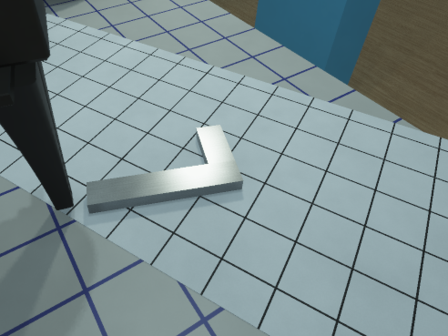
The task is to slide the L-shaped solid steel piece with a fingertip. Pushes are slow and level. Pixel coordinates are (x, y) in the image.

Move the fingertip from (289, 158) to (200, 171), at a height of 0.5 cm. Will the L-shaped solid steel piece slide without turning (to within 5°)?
Yes.
